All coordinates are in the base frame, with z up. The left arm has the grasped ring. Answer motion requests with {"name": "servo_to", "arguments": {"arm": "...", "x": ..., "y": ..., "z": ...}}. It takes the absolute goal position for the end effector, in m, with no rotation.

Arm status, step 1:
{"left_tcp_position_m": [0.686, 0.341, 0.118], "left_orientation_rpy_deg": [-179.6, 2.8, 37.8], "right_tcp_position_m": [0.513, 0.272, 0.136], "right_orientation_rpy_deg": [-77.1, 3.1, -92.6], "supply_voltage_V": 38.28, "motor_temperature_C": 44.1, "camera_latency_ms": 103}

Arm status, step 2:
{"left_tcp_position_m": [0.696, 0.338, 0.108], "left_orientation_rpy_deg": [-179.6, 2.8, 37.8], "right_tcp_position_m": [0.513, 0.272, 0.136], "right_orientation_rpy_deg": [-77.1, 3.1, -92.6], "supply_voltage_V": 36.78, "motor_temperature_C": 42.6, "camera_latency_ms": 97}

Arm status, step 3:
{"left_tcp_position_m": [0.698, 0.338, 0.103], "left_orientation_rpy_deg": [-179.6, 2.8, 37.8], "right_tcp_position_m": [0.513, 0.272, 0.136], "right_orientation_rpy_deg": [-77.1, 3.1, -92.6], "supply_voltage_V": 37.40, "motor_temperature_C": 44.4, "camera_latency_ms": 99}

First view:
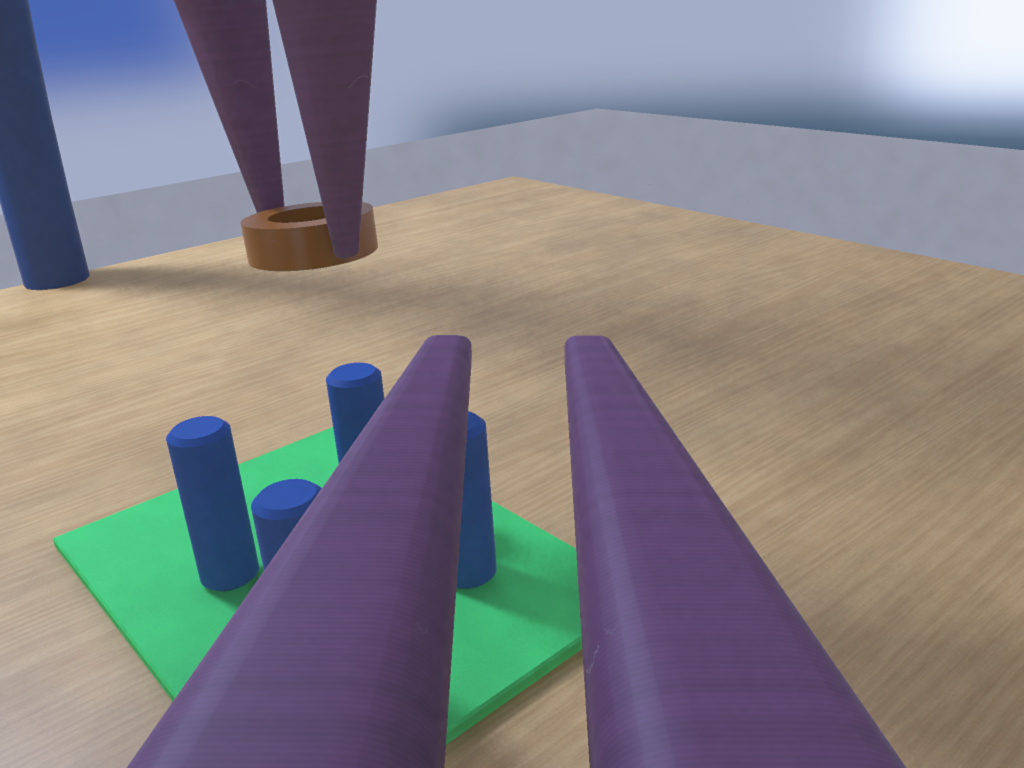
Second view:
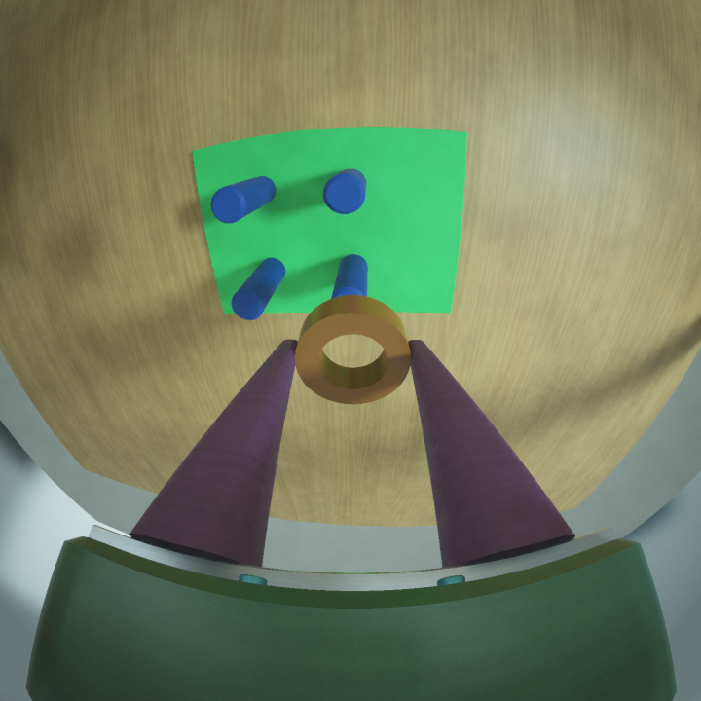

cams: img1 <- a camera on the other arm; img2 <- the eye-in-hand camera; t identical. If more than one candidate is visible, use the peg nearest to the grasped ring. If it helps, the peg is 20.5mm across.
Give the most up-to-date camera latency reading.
99 ms
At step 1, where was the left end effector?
[0.686, 0.341, 0.118]
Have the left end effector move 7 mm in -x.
{"name": "servo_to", "arguments": {"arm": "left", "x": 0.691, "y": 0.338, "z": 0.103}}
